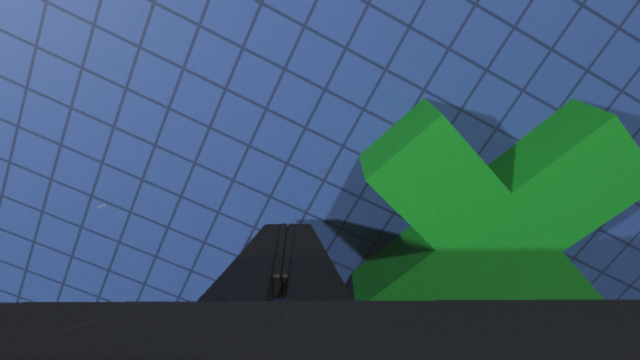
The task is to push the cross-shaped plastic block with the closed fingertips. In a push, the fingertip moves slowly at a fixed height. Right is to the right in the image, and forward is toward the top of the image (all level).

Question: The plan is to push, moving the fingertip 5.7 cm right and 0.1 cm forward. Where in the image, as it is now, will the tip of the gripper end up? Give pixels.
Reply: (471, 231)

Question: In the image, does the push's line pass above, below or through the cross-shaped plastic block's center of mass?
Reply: Through it

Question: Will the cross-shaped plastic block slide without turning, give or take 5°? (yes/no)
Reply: yes

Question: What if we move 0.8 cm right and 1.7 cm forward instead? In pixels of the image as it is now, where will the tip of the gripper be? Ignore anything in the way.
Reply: (315, 182)

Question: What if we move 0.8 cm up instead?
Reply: (286, 246)
